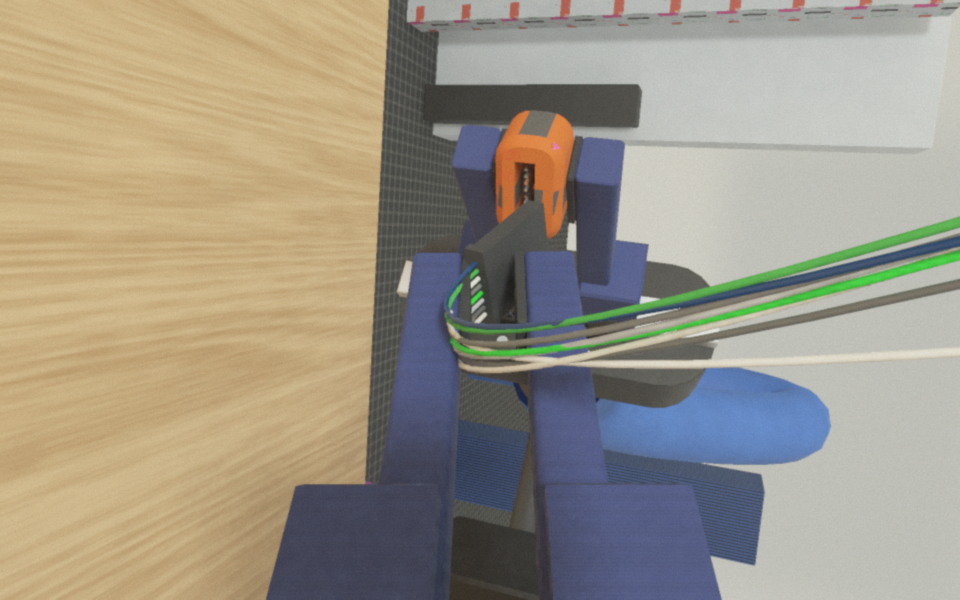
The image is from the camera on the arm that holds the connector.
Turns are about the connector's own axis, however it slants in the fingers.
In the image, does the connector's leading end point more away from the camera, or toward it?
away
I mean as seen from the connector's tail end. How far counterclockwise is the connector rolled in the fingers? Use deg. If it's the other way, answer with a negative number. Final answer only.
9
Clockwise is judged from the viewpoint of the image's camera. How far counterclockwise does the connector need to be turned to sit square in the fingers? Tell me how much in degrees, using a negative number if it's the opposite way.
-9
